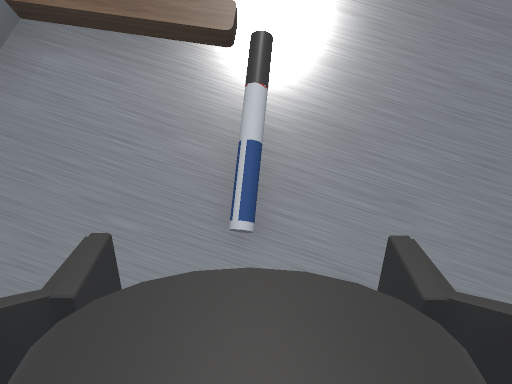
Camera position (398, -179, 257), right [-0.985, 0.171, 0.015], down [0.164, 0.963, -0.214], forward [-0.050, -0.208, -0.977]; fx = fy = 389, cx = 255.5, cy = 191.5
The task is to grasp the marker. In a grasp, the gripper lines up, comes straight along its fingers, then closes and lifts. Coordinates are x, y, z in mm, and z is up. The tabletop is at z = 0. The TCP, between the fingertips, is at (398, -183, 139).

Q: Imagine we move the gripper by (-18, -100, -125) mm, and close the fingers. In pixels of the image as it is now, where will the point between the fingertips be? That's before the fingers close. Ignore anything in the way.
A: (251, 116)

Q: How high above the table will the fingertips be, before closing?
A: 13 mm

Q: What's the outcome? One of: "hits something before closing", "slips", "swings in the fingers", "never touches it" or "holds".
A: holds

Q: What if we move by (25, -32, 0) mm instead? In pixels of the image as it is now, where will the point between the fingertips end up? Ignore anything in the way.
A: (152, 176)

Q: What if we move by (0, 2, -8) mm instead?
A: (251, 273)

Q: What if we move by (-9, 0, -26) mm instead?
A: (274, 263)
